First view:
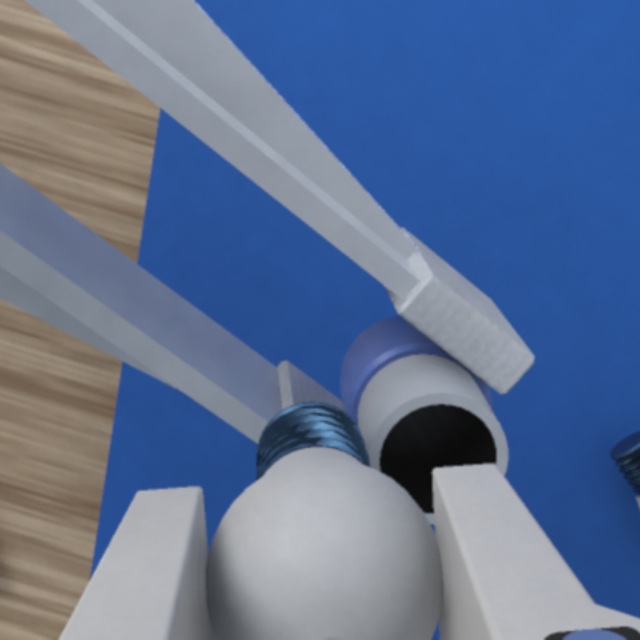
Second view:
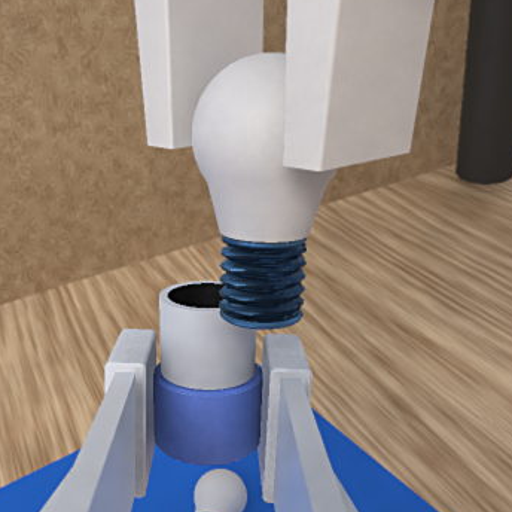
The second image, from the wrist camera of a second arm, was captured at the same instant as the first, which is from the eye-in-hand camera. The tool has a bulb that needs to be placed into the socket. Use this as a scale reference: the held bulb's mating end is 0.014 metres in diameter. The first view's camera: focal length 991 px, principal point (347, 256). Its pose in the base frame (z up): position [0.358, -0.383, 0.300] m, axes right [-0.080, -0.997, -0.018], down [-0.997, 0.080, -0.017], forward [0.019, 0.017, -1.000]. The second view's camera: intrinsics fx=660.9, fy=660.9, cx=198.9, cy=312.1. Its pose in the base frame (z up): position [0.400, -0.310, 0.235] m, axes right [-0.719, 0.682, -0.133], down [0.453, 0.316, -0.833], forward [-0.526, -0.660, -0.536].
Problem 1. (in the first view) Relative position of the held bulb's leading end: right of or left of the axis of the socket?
left
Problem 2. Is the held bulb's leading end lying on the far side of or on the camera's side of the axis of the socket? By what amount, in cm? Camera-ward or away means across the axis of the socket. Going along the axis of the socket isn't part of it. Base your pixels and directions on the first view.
0.60 cm to the camera's side
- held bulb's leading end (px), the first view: (310, 450)
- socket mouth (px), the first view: (438, 459)
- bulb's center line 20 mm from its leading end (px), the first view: (319, 532)
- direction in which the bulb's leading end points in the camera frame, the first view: [-0.08, -0.24, 0.97]
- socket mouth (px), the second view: (208, 294)
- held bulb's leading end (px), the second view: (260, 316)
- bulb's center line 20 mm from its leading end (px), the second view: (265, 194)
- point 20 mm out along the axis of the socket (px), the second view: (209, 186)
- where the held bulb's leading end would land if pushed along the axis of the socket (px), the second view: (260, 321)
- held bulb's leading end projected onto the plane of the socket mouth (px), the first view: (310, 447)
